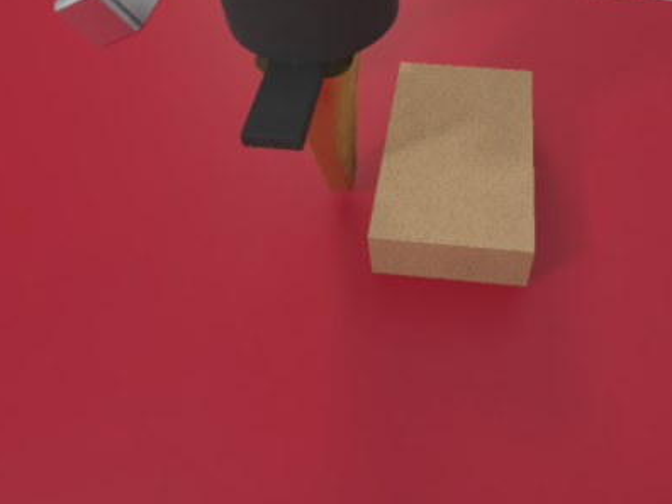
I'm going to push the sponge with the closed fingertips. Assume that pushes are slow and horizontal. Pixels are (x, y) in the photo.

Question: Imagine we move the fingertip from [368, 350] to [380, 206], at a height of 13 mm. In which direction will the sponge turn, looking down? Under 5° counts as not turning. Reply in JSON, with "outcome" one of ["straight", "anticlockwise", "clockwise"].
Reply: {"outcome": "clockwise"}
